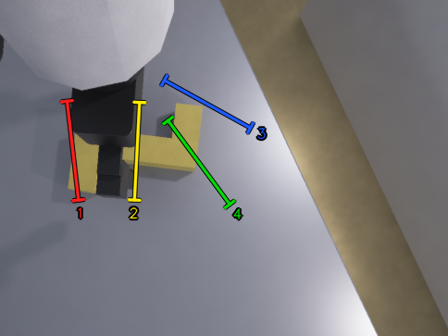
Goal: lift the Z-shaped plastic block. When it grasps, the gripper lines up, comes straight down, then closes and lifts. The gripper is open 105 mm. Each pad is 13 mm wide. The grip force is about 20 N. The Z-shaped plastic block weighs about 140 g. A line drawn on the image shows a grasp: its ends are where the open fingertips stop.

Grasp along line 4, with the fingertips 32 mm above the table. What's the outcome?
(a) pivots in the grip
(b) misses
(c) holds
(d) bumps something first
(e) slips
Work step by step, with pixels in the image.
Open fingertips: (167, 120) and (229, 204)
Way in: clear.
Between the pads: nothing. They close 2 mm short of it.
Answer: b
